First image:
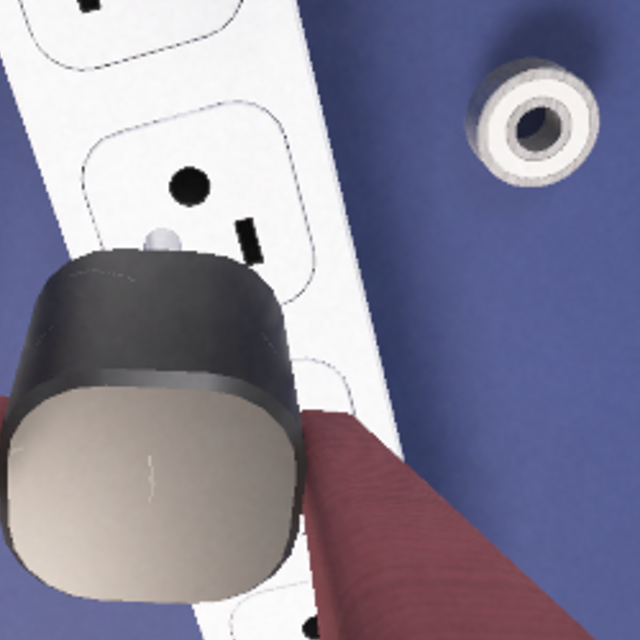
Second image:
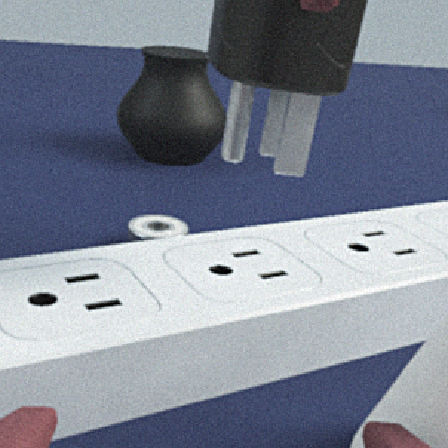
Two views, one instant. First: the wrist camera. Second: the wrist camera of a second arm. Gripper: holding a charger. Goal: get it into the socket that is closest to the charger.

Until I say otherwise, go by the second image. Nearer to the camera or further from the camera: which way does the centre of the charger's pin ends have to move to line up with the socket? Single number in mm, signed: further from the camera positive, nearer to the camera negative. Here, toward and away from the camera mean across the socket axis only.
5.4

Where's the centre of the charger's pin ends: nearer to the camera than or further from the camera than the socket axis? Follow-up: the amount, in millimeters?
5.4 mm nearer

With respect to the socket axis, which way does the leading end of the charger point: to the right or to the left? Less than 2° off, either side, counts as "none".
Left

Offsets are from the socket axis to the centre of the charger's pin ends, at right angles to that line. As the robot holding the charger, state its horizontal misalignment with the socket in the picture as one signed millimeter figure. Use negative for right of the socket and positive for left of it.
-0.6 mm

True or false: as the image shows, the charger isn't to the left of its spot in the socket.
True

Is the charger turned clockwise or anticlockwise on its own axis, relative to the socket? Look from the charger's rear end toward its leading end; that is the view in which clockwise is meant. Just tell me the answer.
Clockwise
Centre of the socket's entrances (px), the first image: (200,222)
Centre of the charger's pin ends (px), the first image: (161,285)
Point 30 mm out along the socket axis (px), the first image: (202,300)
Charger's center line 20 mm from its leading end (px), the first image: (157,364)
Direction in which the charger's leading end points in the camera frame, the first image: [0.01, -0.46, 0.89]
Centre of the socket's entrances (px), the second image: (241,266)
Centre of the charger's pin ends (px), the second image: (257,162)
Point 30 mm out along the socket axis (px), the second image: (257,143)
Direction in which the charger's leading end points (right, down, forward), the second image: [-0.16, 0.83, 0.53]
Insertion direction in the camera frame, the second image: [-0.10, 0.83, 0.55]
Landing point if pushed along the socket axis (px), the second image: (243,276)
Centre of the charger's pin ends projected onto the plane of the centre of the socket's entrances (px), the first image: (165,215)

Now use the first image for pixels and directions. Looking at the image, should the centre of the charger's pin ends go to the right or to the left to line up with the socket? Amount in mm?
5.4 mm right

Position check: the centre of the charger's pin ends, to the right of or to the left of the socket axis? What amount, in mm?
5.4 mm left
